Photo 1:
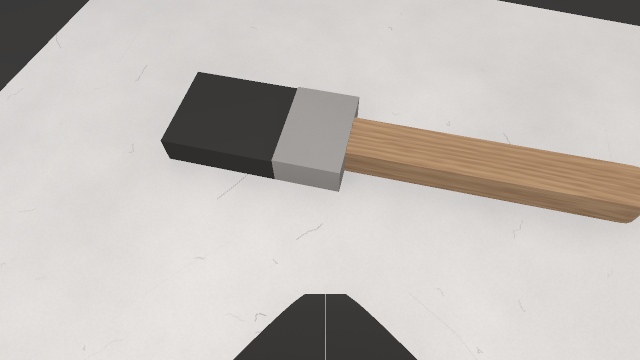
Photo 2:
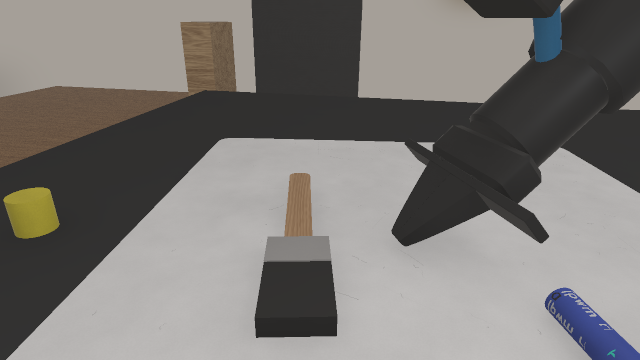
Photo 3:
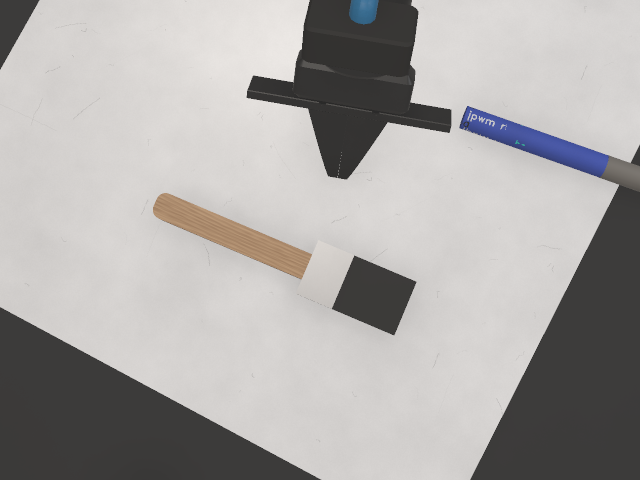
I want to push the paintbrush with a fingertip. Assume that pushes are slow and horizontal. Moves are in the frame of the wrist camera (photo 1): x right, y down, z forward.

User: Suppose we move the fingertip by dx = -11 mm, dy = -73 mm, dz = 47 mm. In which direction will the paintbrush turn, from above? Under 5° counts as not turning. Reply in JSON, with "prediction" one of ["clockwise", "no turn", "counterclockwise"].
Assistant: {"prediction": "clockwise"}
